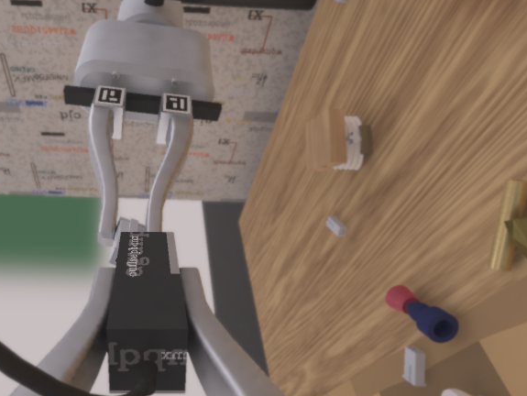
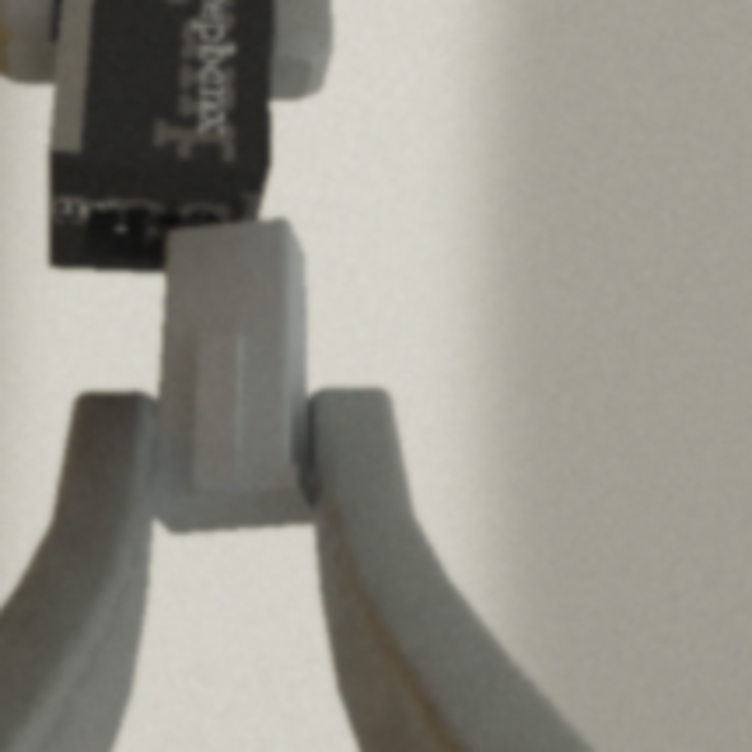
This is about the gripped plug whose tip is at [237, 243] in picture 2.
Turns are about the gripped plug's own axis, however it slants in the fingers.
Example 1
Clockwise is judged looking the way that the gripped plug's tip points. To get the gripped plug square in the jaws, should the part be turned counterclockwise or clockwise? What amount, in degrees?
clockwise, 15°
